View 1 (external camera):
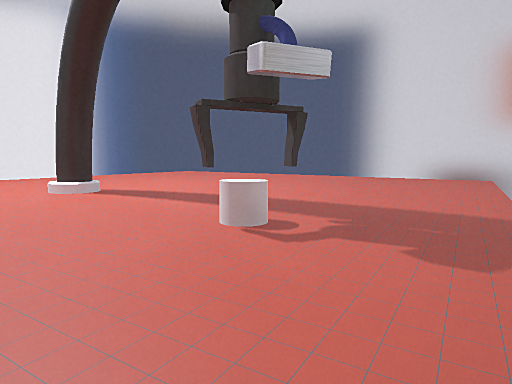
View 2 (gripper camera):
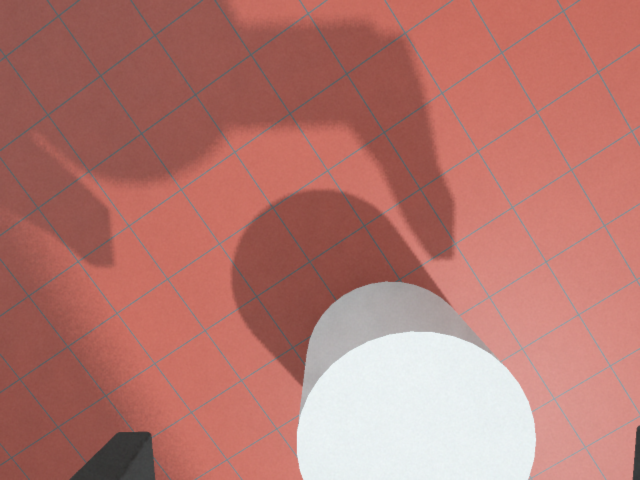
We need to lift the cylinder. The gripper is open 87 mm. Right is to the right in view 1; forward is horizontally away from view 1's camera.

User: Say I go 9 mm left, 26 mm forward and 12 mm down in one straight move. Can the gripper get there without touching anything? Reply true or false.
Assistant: true
